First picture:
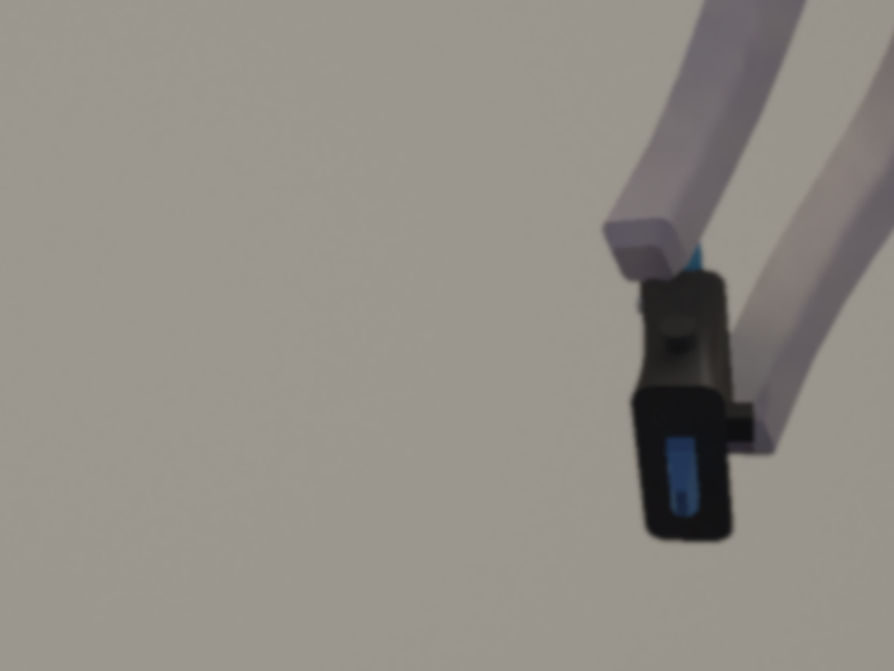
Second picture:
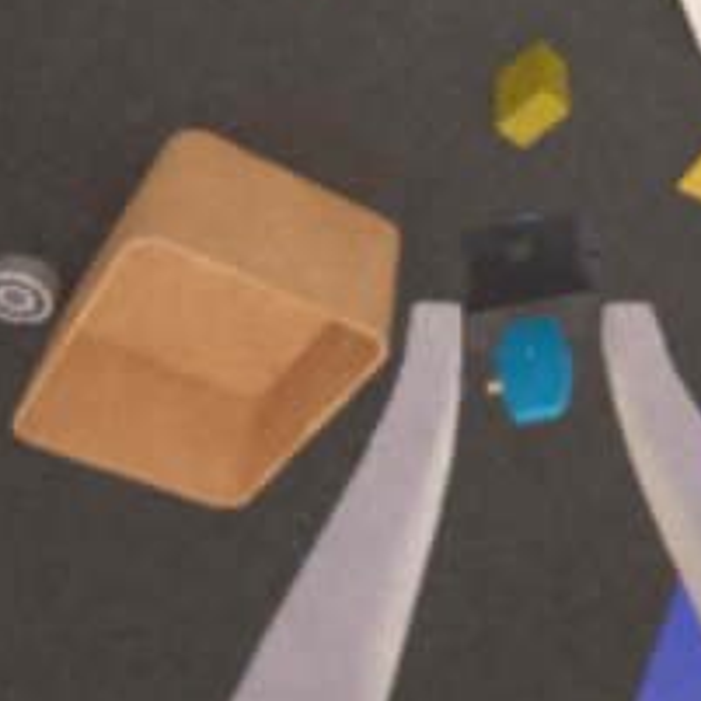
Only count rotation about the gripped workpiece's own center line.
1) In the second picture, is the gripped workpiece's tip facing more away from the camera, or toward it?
Away
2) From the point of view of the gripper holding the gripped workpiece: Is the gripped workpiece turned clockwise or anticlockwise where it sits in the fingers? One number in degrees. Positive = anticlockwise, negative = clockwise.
16
